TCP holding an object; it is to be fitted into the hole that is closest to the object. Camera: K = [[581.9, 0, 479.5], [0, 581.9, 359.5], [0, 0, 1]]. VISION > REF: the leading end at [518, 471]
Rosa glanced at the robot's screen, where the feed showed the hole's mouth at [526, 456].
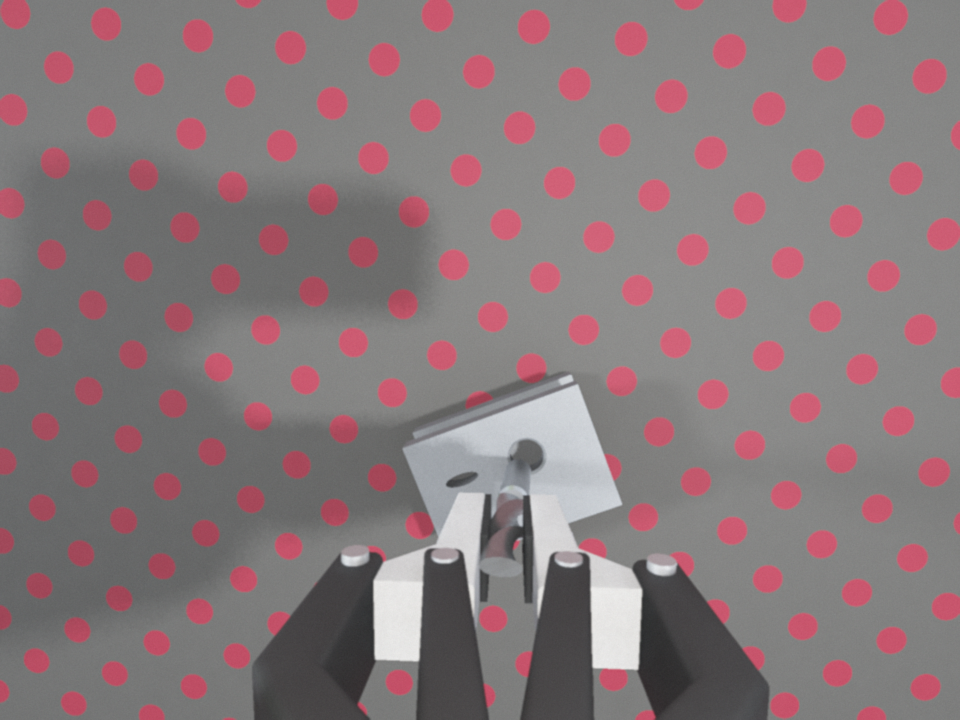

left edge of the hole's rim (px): [510, 457]
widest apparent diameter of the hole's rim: 34 px
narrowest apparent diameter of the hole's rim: 32 px
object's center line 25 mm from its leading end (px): [514, 491]
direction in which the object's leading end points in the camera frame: [0.11, -0.03, 0.99]
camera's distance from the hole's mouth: 19.1 cm
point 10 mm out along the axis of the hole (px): [527, 466]
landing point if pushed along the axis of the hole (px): [518, 469]
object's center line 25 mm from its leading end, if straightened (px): [519, 500]
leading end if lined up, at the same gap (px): [527, 458]
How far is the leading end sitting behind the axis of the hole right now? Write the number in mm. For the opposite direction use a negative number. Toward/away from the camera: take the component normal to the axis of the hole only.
+4.1
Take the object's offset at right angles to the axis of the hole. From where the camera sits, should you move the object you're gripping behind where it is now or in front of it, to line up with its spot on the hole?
In front
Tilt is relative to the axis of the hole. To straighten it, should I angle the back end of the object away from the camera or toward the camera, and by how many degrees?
Away from the camera, 6 degrees
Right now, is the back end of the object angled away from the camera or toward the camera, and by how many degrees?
Toward the camera, 6 degrees
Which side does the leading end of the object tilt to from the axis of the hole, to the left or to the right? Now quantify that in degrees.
right, 3 degrees
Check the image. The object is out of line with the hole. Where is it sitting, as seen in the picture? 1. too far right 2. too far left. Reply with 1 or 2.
2
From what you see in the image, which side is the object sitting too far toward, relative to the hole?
The left
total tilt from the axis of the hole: 6 degrees
